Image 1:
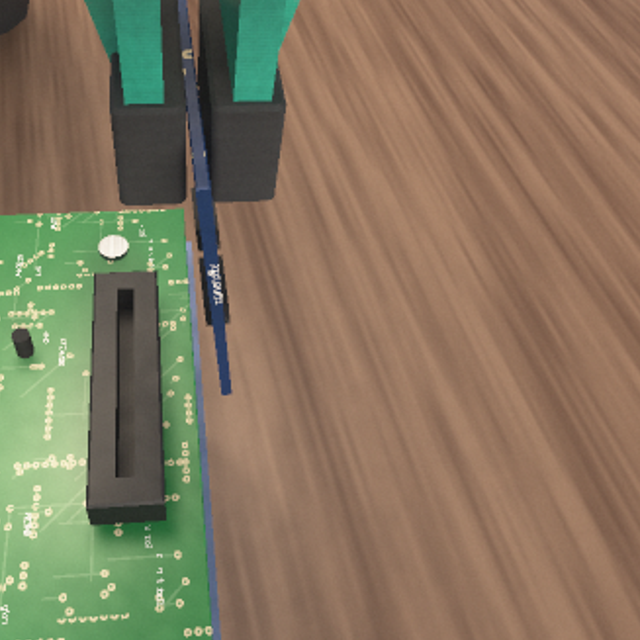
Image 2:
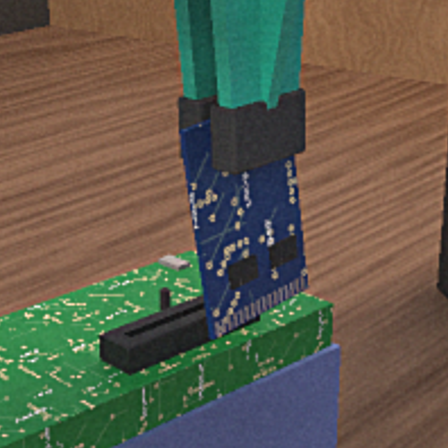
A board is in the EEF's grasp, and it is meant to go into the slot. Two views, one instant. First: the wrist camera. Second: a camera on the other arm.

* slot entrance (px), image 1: (125, 374)
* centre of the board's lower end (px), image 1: (215, 305)
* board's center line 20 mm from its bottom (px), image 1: (207, 234)
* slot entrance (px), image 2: (182, 314)
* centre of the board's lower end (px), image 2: (260, 312)
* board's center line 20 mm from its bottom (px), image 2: (251, 234)
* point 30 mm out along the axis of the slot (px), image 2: (179, 196)
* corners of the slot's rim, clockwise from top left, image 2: (123, 333), (228, 292), (236, 295), (131, 337)
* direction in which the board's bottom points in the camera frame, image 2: [0.14, 0.89, 0.43]
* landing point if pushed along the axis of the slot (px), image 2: (260, 318)
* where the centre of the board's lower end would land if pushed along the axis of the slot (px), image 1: (215, 310)

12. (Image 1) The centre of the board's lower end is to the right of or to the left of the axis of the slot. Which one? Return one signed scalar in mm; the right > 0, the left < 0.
+15

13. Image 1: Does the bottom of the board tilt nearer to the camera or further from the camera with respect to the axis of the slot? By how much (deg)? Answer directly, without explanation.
5° further

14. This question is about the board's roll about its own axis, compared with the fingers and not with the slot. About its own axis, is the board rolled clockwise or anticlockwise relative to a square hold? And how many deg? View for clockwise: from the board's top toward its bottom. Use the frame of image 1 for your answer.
2° anticlockwise

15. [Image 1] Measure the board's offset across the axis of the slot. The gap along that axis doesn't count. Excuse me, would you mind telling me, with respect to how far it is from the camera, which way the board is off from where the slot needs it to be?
Too far from the camera

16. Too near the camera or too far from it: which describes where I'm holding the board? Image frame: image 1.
Too far from it.

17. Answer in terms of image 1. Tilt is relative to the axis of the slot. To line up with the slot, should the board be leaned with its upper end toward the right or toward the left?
Its upper end should be leaned toward the right.

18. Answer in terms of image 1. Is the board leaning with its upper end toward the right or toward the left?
Its upper end is leaning toward the left.

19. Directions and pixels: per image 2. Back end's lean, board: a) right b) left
b
